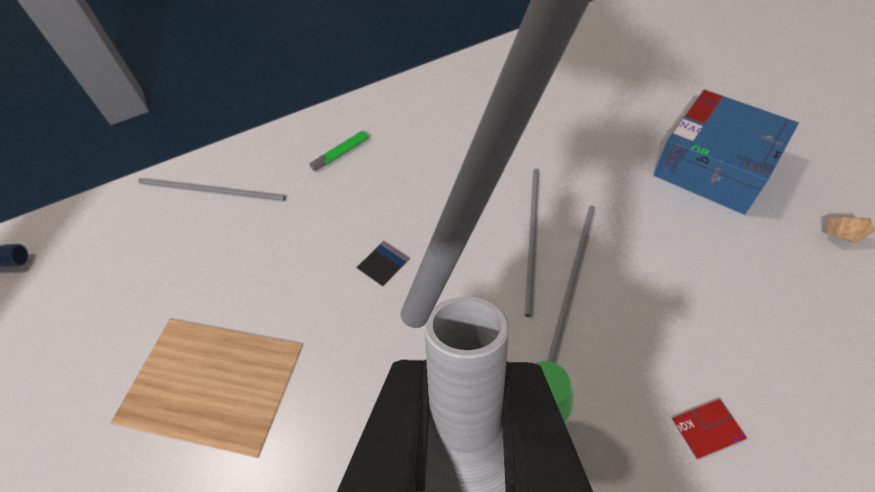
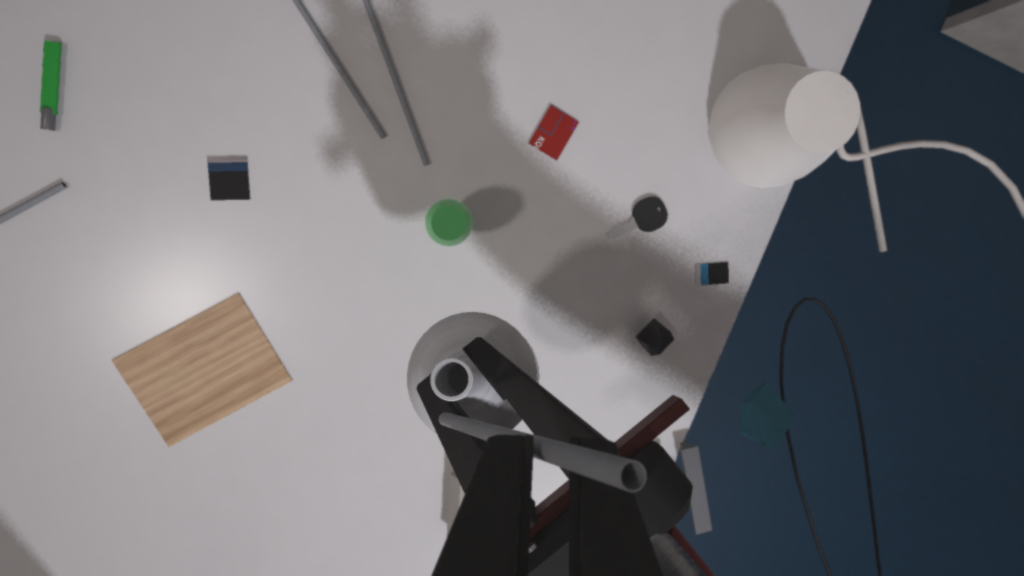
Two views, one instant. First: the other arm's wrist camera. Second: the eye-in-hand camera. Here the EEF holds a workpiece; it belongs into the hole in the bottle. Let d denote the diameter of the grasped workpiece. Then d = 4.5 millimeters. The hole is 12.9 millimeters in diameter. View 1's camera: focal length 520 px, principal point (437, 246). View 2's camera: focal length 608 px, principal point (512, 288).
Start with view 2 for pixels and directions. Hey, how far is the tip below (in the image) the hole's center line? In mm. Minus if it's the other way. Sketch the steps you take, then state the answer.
Tip at (445, 418), hole at (451, 379)
Gap along the axis ≈ 12.7 mm
Pushed straight in, it lands at (451, 416)
Its miss has a component of 36.9 px down in the image
Scale that way ≈ 2.74 px/mm
Offset = 36.9 / 2.74 = 13.5 mm
Answer: 13.5
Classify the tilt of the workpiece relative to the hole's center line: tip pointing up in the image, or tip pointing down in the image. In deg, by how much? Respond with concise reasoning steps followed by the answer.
Tip at (445, 418)
50 mm back along its center line: (483, 430)
If it were straight, that would be at (412, 434)
The difference has a component of 3.0 px up in the image
At about 3.81 px/mm, that's 3.0 / 3.81 = 0.8 mm
Its rear end leans asin(0.8 / 50) = 1° that way, so its tip points down in the image
Answer: 1 degree down
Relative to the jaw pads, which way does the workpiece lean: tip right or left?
Left
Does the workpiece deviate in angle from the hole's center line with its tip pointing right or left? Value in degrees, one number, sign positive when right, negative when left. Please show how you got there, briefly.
Tip at (445, 418)
50 mm back along its center line: (483, 430)
If it were straight, that would be at (412, 434)
The difference has a component of 68.8 px right
At about 3.69 px/mm, that's 68.8 / 3.69 = 18.6 mm
Its rear end leans asin(18.6 / 50) = 22° that way, so its tip points left
Answer: -22
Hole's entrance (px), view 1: (466, 324)
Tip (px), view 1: (414, 315)
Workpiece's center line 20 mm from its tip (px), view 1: (449, 239)
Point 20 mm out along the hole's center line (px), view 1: (467, 239)
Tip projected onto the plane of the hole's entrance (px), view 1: (418, 367)
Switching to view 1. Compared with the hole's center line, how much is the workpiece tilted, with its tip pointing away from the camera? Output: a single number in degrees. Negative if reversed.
14
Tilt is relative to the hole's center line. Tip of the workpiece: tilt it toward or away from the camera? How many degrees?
Toward, 14°
